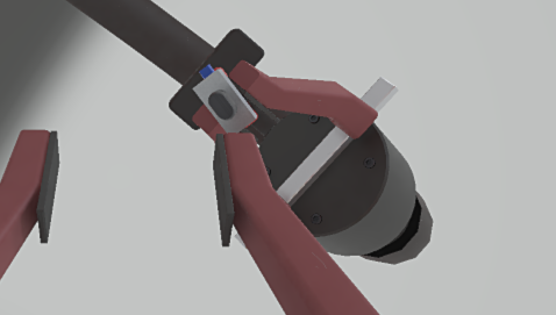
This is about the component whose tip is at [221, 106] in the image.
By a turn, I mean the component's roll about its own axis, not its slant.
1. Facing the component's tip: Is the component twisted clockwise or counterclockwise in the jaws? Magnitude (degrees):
Clockwise, 12.0 degrees

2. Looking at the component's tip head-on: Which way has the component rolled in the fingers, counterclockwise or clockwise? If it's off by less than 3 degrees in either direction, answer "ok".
Clockwise

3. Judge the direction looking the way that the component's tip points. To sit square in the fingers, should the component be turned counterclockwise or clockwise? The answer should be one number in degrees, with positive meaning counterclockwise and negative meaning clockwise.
-12.0

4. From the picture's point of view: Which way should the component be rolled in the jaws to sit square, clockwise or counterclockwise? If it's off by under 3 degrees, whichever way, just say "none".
Counterclockwise
